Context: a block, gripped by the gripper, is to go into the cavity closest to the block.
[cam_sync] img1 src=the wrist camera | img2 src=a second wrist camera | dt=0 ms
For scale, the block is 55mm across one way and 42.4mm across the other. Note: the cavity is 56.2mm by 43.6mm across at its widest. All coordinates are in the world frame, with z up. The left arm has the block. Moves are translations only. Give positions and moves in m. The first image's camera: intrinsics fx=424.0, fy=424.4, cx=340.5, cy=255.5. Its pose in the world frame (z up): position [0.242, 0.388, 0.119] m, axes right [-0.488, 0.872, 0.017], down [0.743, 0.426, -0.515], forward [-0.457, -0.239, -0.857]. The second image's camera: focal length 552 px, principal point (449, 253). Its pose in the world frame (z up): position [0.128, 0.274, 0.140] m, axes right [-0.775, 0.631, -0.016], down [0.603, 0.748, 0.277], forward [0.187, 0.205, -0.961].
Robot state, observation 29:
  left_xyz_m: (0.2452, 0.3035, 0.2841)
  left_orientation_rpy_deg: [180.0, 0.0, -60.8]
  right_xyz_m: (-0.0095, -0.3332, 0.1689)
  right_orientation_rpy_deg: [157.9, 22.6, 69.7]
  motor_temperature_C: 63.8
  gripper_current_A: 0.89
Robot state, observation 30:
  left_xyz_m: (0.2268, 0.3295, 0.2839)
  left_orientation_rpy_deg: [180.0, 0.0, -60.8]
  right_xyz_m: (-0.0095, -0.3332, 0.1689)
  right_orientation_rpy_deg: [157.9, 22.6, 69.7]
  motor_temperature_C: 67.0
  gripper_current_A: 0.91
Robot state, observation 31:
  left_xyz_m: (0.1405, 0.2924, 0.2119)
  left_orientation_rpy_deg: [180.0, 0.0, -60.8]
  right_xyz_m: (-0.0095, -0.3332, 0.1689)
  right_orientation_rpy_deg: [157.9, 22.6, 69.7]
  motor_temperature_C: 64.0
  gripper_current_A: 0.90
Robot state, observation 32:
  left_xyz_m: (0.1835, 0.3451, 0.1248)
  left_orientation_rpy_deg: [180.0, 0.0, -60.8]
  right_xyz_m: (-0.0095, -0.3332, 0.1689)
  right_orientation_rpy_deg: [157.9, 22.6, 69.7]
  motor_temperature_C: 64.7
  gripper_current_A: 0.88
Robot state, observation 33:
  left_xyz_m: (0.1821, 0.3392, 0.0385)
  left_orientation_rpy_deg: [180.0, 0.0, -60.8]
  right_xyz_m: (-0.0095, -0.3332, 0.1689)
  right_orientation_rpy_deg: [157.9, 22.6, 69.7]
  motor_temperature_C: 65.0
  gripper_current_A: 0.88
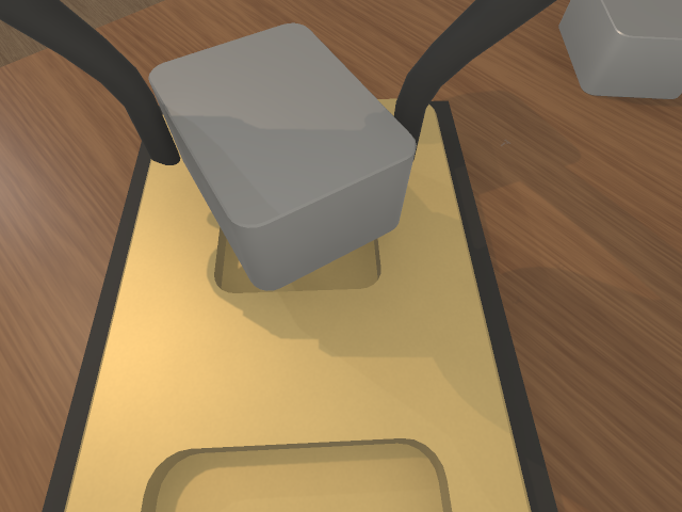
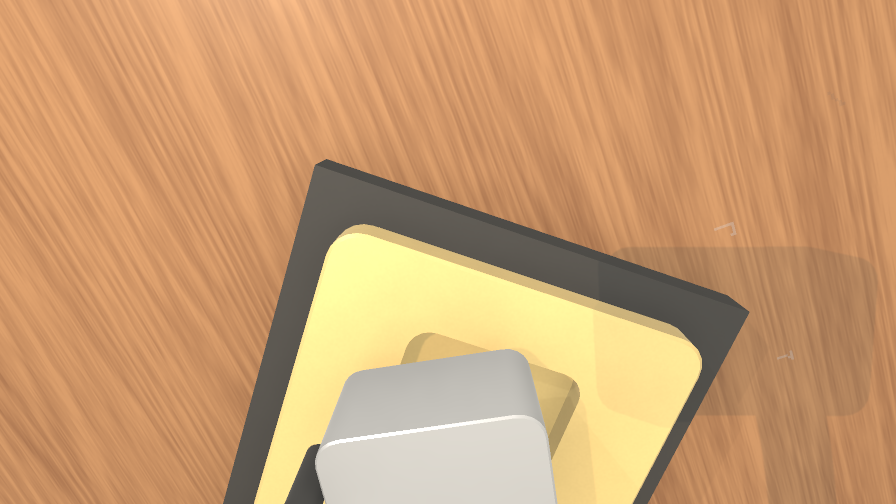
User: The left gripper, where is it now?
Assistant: (0.1821, 0.3392, 0.0385)
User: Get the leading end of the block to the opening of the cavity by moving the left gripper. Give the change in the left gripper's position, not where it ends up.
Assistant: (-0.0008, 0.0028, -0.0071)
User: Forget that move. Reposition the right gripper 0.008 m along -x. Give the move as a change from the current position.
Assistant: (-0.0080, 0.0000, 0.0000)
